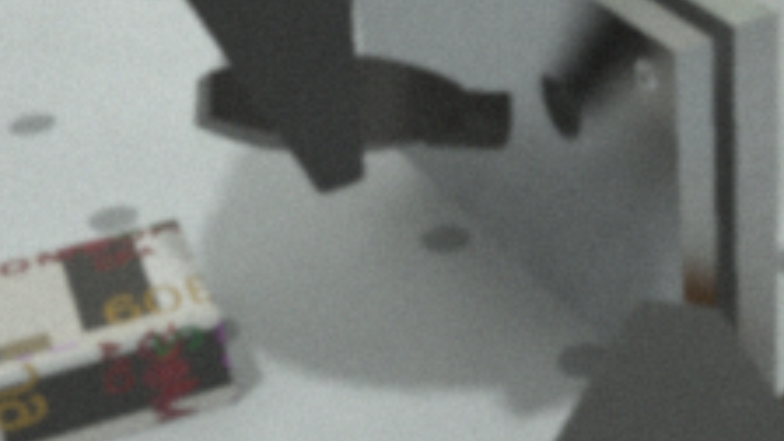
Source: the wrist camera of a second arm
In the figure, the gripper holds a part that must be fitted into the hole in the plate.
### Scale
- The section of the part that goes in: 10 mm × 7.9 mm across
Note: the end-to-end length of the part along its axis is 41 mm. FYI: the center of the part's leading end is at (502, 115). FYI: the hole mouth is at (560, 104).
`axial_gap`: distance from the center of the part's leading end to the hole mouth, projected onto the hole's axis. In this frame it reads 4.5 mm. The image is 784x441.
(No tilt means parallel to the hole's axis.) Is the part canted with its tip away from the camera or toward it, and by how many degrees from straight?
Tip toward the camera, 3°

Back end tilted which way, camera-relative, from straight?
Away from the camera.

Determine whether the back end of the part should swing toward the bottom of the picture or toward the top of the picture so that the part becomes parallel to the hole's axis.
down

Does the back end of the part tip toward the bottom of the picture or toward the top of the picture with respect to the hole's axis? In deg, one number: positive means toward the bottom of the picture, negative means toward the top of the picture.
-21

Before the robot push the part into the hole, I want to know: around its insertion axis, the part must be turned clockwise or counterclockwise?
Clockwise

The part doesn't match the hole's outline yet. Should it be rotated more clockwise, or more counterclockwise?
It should be rotated more clockwise.

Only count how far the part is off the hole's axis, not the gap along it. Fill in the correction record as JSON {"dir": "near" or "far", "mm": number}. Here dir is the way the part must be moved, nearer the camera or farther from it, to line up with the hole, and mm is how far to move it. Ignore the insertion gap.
{"dir": "near", "mm": 9.8}

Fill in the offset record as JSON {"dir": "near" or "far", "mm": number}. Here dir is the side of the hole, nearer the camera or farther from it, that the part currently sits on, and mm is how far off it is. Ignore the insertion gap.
{"dir": "far", "mm": 9.8}

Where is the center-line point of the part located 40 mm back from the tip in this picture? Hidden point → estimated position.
(211, 99)

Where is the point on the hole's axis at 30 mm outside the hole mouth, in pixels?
(360, 173)

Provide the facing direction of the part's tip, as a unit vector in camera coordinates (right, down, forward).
[0.91, 0.04, 0.42]

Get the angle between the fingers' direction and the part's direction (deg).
65°

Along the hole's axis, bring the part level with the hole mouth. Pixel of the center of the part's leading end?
(530, 106)

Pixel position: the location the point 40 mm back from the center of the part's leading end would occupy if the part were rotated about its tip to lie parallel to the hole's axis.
(232, 208)
